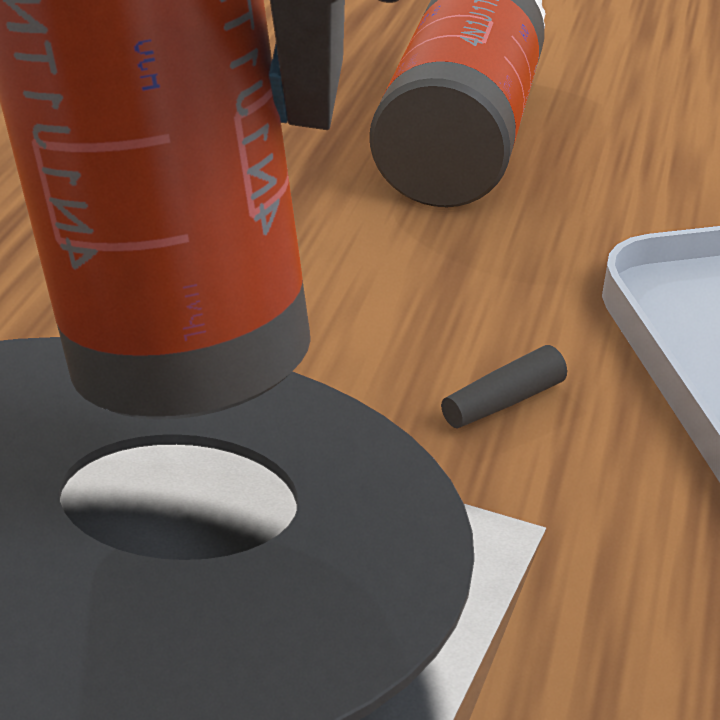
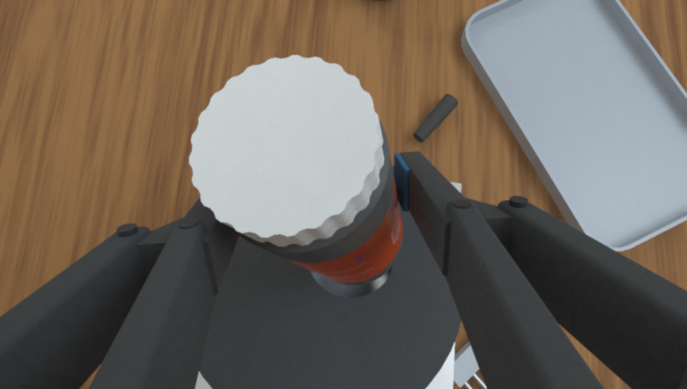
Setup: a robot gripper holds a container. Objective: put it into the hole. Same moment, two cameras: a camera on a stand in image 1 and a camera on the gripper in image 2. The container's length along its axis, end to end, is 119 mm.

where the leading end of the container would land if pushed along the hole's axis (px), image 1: (184,494)
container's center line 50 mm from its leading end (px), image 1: (149,139)
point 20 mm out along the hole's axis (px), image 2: (351,243)

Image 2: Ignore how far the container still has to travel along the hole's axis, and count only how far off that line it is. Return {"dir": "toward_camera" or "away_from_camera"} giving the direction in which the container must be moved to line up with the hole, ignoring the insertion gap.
{"dir": "away_from_camera"}

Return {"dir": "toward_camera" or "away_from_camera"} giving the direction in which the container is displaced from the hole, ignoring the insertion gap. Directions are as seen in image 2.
{"dir": "toward_camera"}

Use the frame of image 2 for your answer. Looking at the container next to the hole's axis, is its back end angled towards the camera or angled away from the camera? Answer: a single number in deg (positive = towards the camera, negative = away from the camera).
+8.7
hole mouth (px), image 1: (180,492)
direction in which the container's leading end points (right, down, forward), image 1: [0.10, 0.86, 0.50]
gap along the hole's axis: 34.5 mm
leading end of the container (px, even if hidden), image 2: (354,235)

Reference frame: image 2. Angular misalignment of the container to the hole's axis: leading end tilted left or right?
right
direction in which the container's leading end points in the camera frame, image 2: [0.18, 0.30, 0.94]
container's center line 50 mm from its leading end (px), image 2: (335,211)
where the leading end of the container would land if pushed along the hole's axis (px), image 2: (352,254)
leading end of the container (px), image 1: (192,358)
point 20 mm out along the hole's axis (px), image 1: (185,414)
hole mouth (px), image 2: (350,253)
